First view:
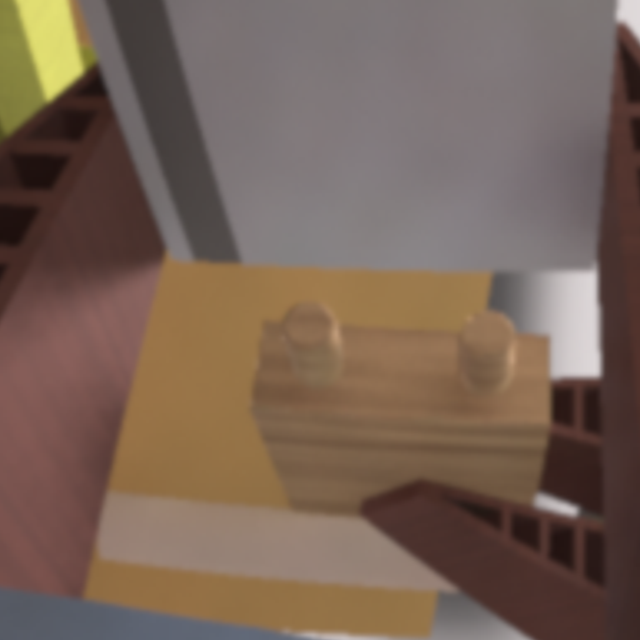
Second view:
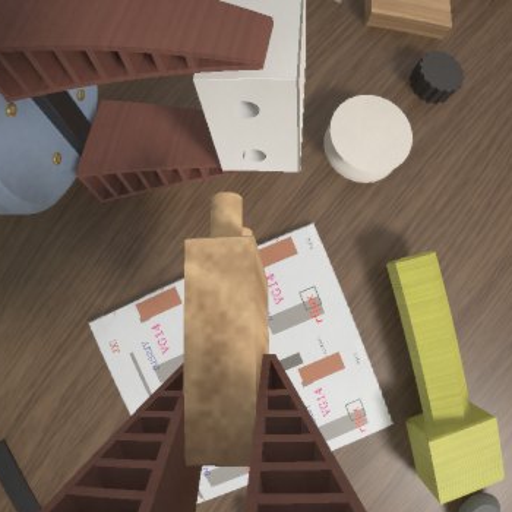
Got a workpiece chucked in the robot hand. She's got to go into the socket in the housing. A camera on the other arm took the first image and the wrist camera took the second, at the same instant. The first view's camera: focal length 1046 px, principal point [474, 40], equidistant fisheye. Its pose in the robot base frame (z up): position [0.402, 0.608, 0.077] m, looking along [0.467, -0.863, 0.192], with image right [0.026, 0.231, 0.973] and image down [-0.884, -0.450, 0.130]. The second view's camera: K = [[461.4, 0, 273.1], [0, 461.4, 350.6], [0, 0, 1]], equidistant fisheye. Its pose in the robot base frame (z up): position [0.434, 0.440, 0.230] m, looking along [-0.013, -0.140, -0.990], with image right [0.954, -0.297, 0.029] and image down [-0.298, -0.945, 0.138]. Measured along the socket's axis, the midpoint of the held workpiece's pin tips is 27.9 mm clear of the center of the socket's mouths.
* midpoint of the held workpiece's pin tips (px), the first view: [397, 329]
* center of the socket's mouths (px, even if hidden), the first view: [374, 190]
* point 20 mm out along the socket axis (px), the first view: [388, 285]
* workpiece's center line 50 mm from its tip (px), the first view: [411, 456]
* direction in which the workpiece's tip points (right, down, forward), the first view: [0.01, -0.70, -0.72]
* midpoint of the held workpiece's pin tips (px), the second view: [233, 214]
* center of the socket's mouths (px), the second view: [249, 134]
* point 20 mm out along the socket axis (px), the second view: [243, 191]
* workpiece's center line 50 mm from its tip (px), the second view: [234, 395]
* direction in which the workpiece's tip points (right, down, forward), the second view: [-0.02, -1.00, 0.08]
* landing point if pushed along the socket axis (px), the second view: [242, 133]
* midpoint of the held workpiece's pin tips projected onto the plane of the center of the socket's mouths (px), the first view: [378, 203]

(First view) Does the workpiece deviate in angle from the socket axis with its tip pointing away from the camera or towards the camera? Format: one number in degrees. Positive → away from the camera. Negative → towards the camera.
-5

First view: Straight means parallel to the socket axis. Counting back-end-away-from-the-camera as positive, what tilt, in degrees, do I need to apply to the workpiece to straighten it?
-5 degrees

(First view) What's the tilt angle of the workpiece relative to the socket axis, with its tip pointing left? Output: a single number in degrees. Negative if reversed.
-2

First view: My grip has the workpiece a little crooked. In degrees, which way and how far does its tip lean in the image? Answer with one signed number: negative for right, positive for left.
-2°

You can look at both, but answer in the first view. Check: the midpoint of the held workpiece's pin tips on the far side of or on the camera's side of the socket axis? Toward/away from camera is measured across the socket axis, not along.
camera's side

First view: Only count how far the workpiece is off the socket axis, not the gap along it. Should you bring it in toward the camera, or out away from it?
Out away from it

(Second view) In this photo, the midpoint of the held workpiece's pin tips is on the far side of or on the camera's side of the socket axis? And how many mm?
camera's side, 0.4 mm

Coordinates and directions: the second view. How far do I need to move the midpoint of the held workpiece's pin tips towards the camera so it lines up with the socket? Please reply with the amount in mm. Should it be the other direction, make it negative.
-0.4
